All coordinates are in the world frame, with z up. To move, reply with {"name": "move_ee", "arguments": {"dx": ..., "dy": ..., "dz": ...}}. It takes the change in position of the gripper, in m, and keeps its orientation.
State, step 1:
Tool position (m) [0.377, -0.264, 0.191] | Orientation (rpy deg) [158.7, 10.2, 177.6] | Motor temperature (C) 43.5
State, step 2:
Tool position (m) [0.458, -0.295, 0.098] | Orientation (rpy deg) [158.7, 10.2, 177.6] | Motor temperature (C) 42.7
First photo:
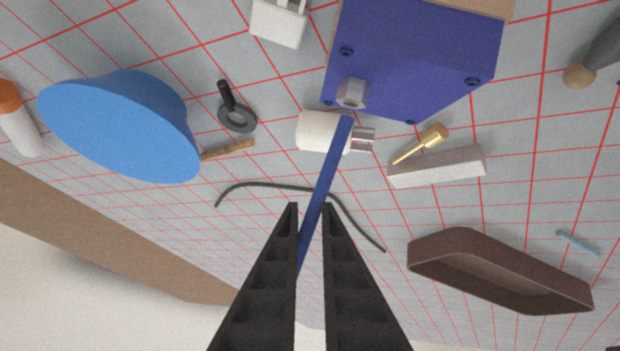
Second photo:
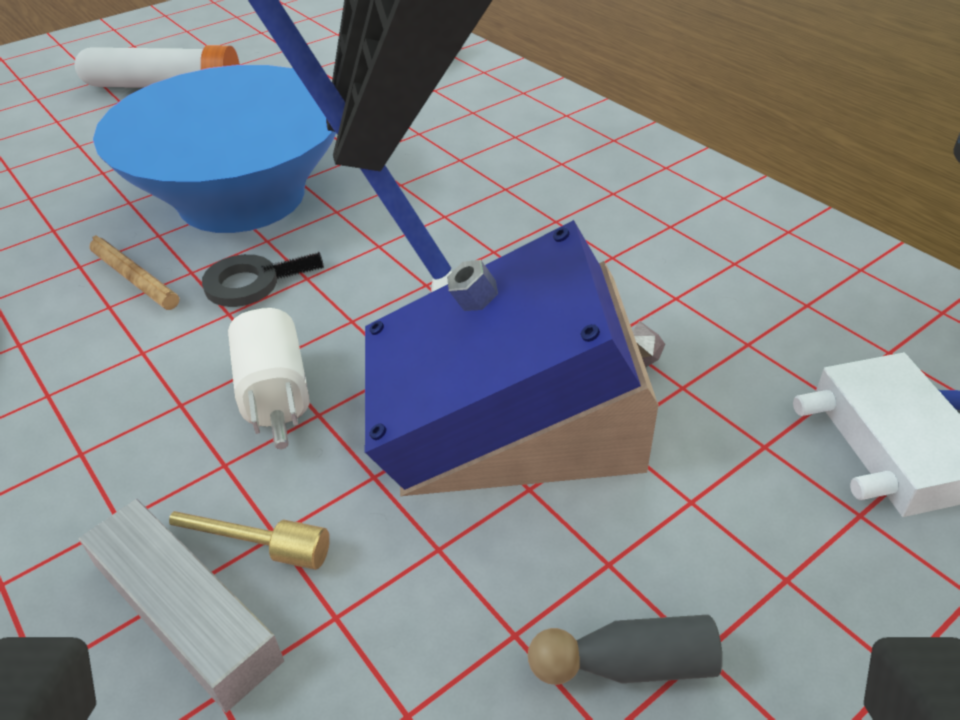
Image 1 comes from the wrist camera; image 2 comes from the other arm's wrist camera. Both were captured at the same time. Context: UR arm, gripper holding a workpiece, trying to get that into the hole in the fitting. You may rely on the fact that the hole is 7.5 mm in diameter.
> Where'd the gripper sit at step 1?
[0.377, -0.264, 0.191]

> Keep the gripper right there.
{"name": "move_ee", "arguments": {"dx": 0.000, "dy": 0.000, "dz": 0.000}}

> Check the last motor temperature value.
42.7 C
